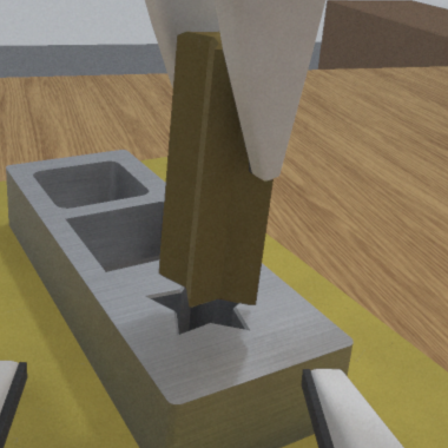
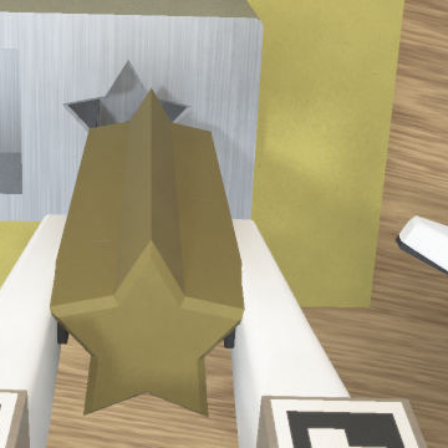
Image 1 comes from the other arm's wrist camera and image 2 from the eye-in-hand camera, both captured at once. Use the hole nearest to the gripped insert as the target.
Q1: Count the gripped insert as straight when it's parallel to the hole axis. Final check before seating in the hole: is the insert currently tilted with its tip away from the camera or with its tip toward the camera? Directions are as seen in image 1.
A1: It is tilted with its tip 1.8° toward the camera.
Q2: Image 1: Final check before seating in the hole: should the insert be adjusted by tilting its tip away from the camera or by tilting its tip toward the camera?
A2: It should be adjusted by tilting its tip 1.8° away from the camera.
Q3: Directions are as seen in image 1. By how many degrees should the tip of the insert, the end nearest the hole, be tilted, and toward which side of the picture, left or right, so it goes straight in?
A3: 1.7° to the right
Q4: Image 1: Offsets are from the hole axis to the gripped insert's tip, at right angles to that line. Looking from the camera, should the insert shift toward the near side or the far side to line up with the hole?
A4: Far side
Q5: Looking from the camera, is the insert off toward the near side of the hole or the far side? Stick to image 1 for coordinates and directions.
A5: Near side
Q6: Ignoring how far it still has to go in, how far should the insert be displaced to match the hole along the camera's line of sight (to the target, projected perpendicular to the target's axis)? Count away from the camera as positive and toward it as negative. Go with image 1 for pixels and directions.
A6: +5.9 mm
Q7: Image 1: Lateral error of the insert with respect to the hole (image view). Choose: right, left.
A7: Right
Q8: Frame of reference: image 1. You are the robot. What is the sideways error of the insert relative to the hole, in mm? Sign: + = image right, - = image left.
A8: +2.3 mm
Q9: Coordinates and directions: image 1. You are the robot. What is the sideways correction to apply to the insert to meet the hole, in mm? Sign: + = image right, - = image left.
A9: -2.3 mm
